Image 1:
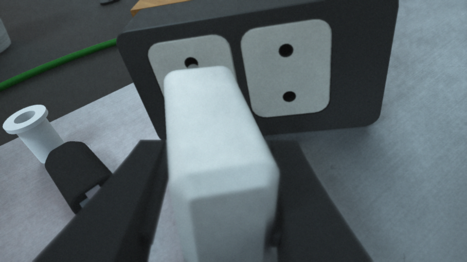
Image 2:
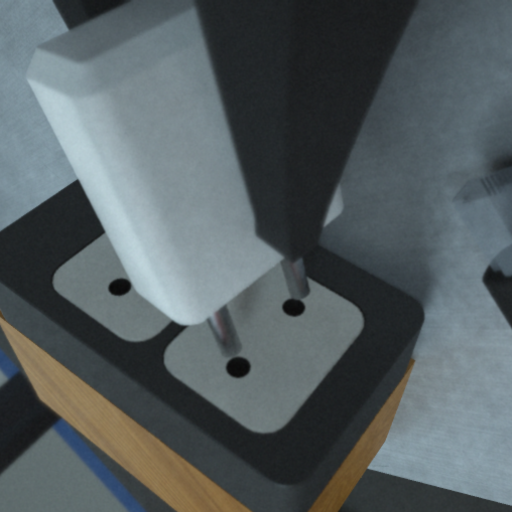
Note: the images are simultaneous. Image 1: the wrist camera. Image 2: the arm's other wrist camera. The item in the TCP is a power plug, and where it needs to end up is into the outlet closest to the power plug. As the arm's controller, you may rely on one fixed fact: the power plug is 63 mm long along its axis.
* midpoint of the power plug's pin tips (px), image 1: (195, 93)
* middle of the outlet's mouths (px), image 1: (198, 85)
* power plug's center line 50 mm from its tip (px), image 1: (219, 197)
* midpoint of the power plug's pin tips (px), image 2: (267, 321)
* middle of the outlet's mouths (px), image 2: (267, 336)
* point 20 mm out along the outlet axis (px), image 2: (269, 274)
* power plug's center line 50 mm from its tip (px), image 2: (191, 95)
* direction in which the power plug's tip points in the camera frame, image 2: [0.21, 0.73, 0.65]
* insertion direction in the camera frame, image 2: [-0.04, 0.64, 0.76]
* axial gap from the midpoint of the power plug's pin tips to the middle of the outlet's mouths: 0.005 m
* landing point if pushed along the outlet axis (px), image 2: (266, 336)
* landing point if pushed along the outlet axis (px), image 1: (198, 85)
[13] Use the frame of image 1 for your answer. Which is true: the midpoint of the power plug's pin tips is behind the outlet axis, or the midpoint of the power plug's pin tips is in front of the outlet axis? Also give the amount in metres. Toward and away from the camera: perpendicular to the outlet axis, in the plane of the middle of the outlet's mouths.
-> 0.000 m
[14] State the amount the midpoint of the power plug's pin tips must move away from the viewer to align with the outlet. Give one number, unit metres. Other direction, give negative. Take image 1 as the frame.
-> 0.000
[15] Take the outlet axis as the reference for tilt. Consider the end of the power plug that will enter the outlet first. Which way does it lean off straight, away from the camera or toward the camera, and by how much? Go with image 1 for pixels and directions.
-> Away from the camera, 10°
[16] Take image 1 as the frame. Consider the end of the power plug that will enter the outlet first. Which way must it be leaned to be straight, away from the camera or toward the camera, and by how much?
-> Toward the camera, 10°
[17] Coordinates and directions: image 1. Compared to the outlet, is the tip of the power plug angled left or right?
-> Left.
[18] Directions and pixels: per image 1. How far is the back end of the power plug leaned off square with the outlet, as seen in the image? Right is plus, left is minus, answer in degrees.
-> 13°
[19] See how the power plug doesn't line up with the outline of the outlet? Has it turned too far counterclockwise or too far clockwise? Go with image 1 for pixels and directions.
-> clockwise
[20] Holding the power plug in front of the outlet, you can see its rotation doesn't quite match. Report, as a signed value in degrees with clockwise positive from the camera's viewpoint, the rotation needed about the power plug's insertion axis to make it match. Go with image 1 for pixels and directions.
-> -10 degrees
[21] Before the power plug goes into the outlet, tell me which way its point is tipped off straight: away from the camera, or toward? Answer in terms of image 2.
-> Toward
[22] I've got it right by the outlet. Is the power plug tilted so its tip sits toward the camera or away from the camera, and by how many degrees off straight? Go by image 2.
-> Tip toward the camera, 8°
